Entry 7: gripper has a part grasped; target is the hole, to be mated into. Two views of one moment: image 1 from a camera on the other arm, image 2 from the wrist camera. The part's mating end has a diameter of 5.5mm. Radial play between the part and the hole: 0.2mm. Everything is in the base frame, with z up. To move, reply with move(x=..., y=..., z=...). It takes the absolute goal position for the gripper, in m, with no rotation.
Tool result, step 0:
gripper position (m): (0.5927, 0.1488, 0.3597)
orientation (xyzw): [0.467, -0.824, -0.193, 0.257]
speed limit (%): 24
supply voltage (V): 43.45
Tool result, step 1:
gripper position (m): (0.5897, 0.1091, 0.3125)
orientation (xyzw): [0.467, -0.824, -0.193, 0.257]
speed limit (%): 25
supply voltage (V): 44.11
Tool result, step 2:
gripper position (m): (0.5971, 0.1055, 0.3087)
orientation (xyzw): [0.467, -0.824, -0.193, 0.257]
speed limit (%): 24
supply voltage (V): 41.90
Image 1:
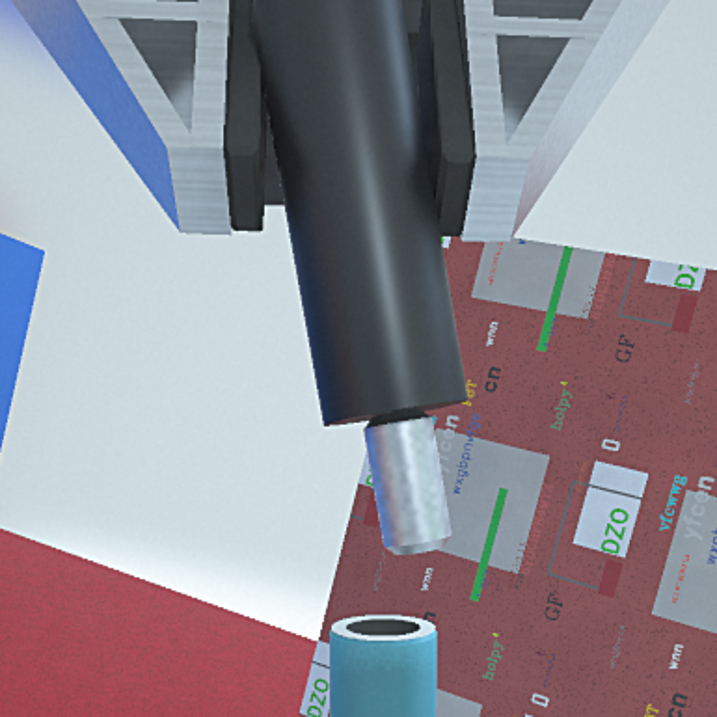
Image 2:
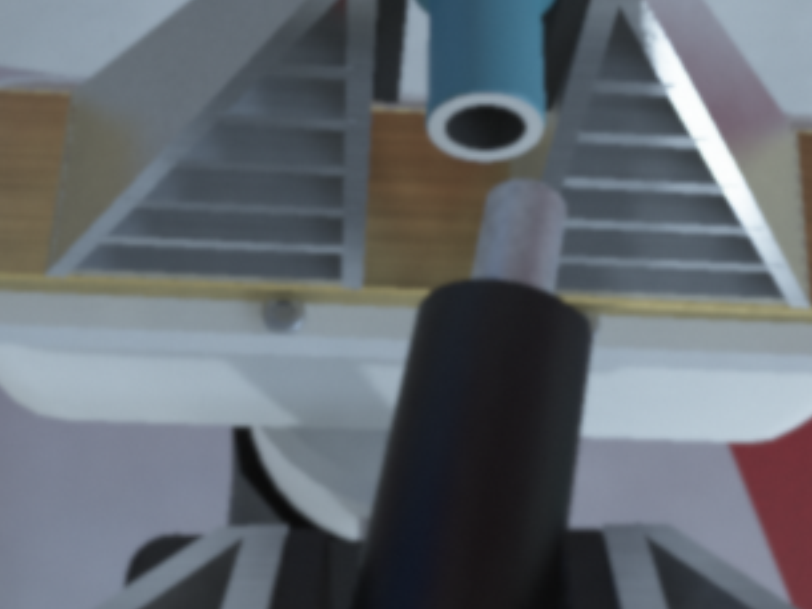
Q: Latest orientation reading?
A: [0.467, -0.824, -0.193, 0.257]
